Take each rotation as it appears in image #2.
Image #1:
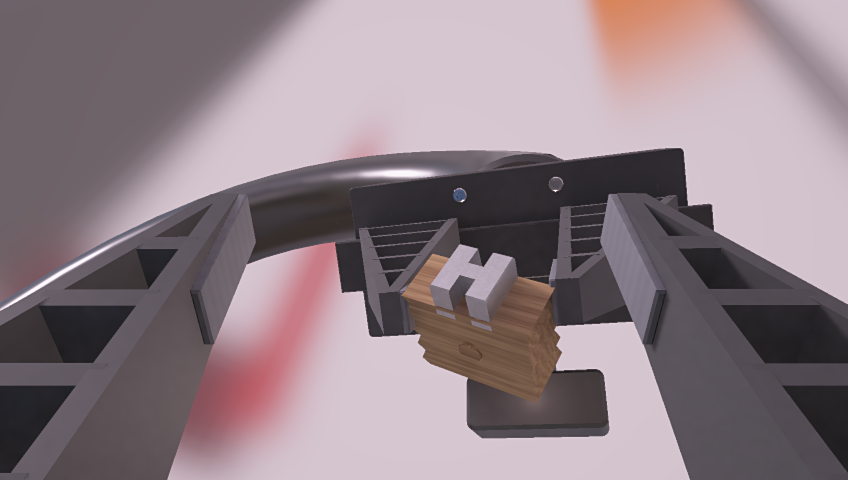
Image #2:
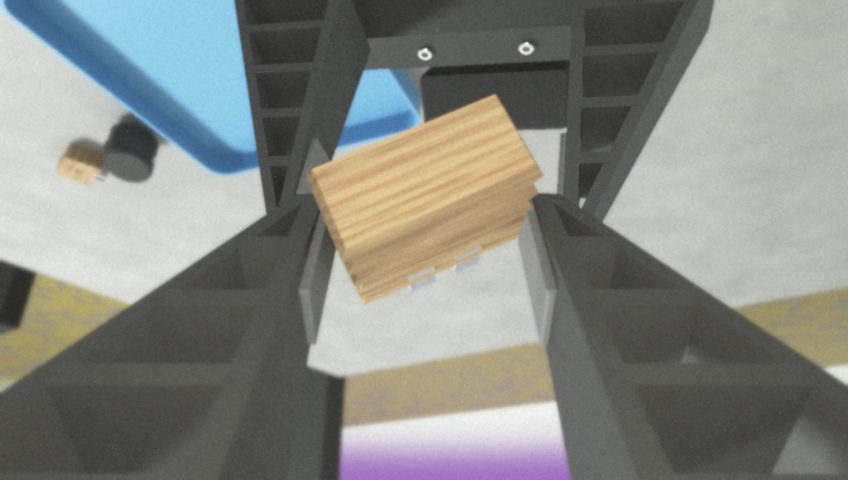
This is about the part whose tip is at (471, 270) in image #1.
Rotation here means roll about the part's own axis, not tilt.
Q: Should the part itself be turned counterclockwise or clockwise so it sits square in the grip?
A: clockwise
